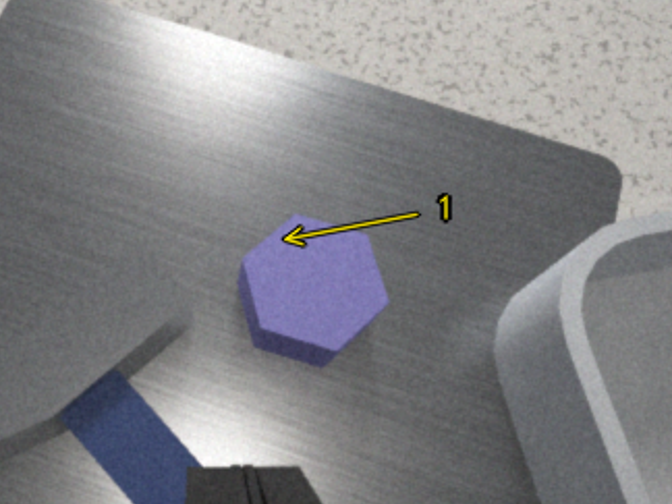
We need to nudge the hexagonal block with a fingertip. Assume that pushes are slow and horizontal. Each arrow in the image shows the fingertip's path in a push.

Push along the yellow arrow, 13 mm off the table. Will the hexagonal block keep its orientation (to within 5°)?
No
